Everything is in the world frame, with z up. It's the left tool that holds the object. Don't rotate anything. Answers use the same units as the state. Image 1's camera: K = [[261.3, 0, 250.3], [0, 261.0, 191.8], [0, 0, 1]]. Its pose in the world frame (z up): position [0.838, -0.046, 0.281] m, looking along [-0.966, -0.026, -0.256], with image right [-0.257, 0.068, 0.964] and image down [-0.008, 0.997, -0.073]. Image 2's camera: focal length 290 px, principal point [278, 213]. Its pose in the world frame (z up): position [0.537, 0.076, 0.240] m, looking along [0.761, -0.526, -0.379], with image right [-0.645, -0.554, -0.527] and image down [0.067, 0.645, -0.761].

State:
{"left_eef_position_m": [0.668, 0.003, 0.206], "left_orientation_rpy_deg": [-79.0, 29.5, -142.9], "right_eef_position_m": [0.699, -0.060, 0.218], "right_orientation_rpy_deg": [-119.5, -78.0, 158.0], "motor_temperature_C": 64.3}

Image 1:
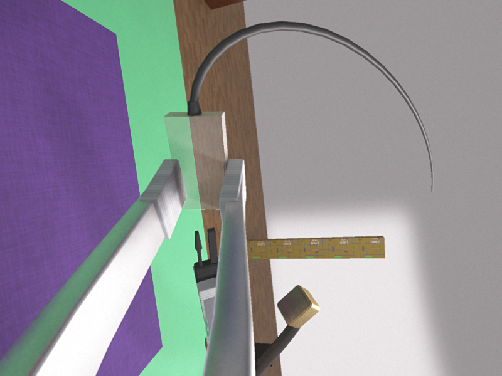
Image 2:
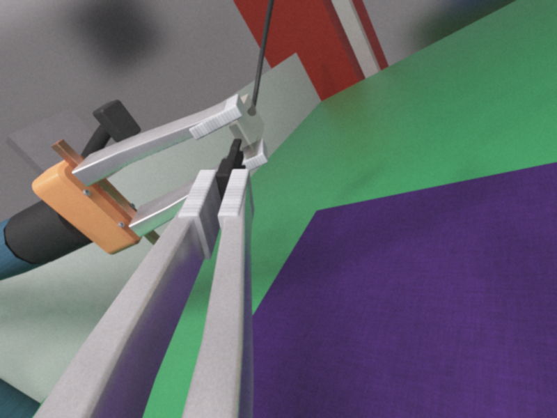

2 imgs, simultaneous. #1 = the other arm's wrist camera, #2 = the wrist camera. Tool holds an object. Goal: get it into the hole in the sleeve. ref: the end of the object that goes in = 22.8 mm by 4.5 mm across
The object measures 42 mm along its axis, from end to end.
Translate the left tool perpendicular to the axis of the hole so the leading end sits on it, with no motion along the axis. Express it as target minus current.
[0.002, 0.001, 0.000]
